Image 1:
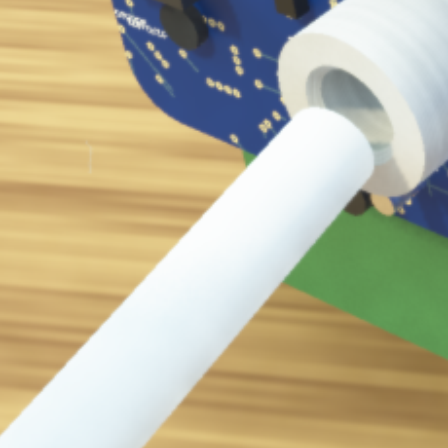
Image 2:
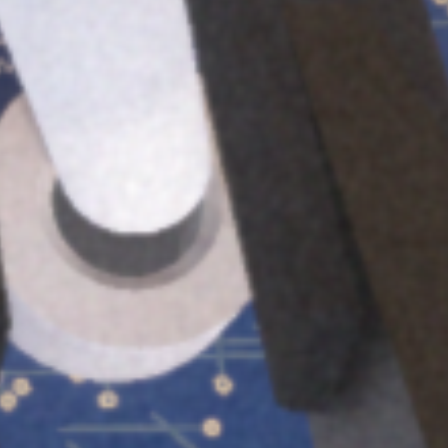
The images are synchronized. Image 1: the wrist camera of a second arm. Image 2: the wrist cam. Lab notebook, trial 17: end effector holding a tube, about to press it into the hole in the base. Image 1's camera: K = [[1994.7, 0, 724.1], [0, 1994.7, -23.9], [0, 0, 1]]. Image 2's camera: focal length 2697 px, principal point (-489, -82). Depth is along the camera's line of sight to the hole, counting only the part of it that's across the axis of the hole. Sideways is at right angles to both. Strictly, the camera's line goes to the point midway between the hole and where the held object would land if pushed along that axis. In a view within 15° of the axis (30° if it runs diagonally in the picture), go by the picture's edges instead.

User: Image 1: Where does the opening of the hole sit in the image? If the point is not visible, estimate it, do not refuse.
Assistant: (349, 116)
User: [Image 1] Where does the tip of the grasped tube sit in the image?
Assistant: (332, 146)
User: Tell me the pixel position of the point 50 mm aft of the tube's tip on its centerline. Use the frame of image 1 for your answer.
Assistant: (86, 426)
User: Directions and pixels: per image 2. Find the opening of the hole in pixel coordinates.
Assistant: (129, 199)
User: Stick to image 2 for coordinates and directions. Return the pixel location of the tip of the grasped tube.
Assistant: (133, 159)
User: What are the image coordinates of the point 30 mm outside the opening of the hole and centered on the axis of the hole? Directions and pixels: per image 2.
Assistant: (182, 107)
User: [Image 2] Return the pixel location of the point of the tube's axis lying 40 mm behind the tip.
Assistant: (93, 17)
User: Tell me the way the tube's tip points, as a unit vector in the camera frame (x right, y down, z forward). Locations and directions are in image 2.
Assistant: [0.28, 0.32, 0.91]
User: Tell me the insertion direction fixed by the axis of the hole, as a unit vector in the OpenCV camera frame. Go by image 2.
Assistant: [0.09, 0.32, 0.94]
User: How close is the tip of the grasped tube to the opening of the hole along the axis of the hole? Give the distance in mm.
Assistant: 3.8 mm
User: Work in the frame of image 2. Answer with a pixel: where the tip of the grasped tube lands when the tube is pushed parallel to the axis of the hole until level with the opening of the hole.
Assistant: (127, 170)
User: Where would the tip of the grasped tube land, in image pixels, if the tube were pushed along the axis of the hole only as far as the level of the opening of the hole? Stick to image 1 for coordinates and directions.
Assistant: (352, 130)
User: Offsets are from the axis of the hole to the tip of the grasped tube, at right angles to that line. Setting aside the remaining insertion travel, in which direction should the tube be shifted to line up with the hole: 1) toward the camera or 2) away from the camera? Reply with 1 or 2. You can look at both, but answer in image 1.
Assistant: 1
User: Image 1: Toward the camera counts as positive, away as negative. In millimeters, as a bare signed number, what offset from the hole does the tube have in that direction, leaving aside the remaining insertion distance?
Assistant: -1.7
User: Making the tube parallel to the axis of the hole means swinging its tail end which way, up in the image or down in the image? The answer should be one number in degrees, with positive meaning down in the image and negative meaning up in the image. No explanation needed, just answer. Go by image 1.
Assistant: -8
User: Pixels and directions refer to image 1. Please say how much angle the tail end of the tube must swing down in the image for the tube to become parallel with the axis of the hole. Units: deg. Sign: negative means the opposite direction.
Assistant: -8
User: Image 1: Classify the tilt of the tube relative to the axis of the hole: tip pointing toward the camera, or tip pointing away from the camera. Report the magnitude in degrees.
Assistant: away, 7°
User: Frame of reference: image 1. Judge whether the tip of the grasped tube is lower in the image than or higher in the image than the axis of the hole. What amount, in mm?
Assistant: lower, 1.7 mm
